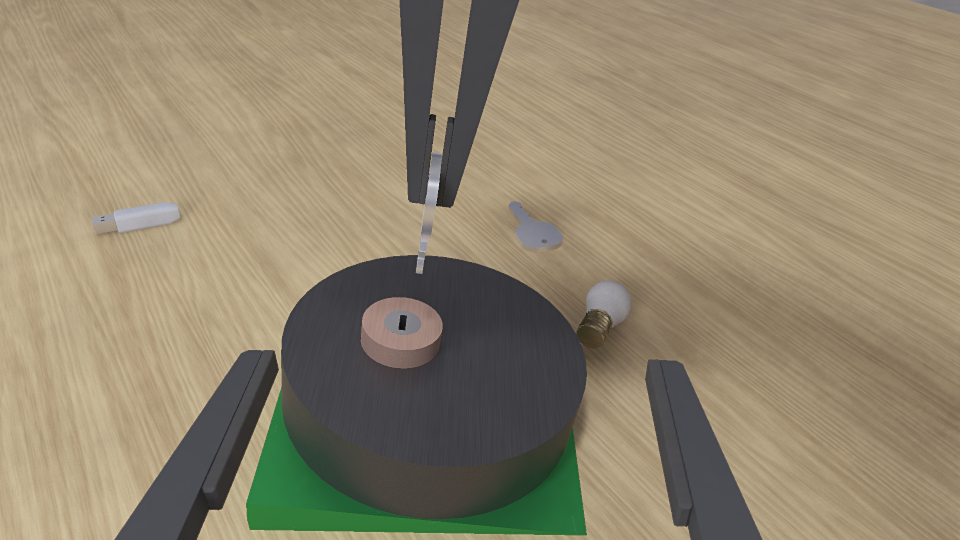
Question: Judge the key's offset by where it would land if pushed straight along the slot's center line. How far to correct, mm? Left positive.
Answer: 4 mm
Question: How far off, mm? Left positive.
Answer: -4 mm
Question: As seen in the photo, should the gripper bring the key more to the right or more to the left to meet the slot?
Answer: It should bring it more to the left.
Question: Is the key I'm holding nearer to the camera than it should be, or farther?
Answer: It's farther than it should be.
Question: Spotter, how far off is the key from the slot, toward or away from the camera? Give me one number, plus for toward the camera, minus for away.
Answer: -2 mm
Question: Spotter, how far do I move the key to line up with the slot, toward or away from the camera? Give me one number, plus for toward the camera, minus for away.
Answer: +2 mm
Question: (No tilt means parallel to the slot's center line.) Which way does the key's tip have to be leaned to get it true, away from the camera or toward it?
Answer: Toward
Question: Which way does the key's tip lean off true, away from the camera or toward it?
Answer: Away
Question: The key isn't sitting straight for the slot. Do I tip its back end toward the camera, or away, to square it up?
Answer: Away
